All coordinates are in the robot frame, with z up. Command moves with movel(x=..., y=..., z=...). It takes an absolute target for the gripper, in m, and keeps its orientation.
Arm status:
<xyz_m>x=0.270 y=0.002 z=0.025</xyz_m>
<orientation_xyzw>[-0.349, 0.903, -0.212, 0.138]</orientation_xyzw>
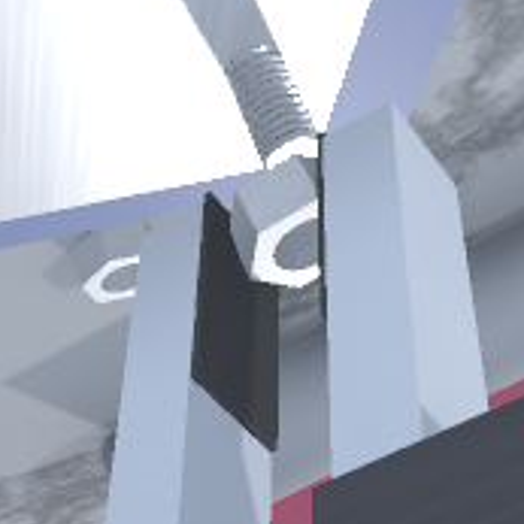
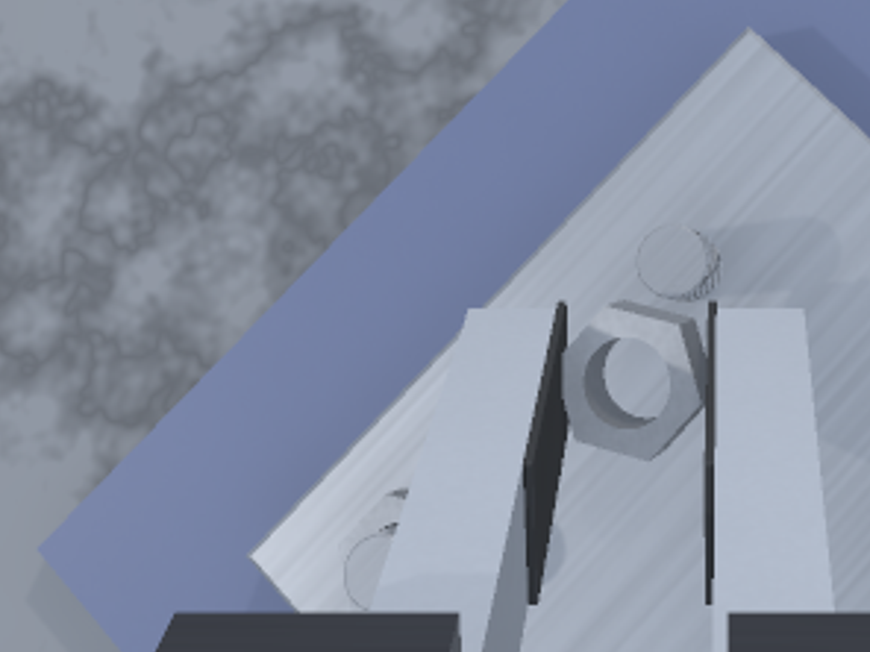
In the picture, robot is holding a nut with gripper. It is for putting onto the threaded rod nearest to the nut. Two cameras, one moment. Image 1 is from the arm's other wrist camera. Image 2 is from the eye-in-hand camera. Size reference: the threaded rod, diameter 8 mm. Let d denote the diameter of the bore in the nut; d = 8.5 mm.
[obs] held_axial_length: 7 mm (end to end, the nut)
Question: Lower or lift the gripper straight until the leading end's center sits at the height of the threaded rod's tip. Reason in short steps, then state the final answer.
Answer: Now at x=0.270 y=0.002 z=0.025
Move by x=0.000 y=0.000 z=-0.010
x: 0.270 + 0.000 = 0.270
y: 0.002 + 0.000 = 0.002
z: 0.025 - 0.010 = 0.015
Answer: movel(x=0.270, y=0.002, z=0.015)
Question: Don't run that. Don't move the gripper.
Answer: movel(x=0.270, y=0.002, z=0.025)
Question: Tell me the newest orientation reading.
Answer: [-0.349, 0.903, -0.212, 0.138]
